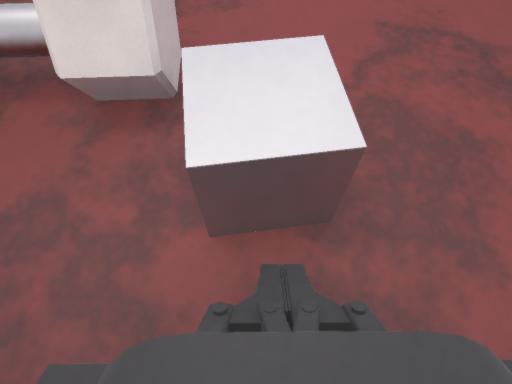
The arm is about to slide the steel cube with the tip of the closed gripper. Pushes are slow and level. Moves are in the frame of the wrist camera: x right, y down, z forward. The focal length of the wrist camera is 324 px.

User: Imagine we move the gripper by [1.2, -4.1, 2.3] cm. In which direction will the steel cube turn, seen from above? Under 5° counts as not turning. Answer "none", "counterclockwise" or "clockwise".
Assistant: counterclockwise
